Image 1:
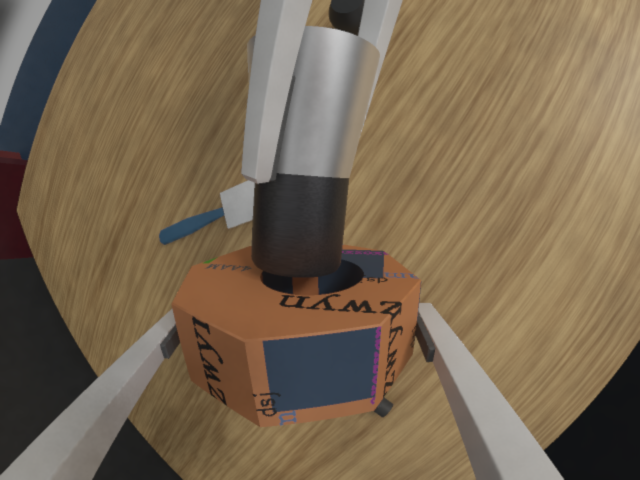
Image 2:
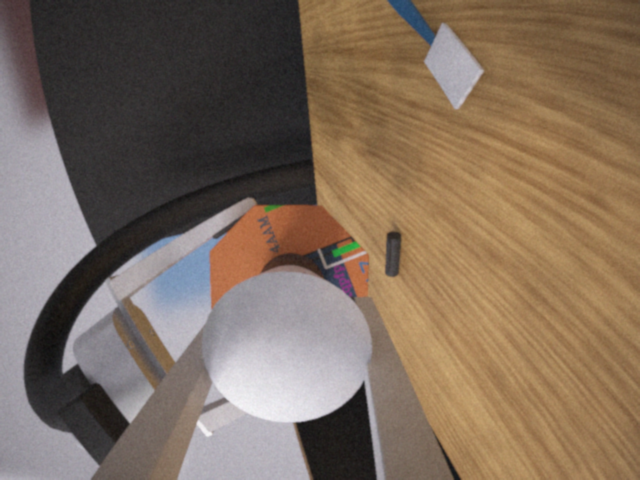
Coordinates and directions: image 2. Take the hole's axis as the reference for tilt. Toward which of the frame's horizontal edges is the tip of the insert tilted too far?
Toward the top edge

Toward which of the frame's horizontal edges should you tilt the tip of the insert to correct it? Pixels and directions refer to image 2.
Toward the bottom edge

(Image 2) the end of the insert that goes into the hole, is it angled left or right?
left

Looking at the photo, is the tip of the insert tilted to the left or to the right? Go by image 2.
To the left.

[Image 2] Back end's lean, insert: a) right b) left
a

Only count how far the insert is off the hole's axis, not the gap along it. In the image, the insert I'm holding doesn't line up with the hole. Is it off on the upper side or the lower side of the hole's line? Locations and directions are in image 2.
upper

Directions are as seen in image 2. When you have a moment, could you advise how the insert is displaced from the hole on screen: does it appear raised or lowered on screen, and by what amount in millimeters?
Raised, 6 mm

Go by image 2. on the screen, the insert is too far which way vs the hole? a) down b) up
b
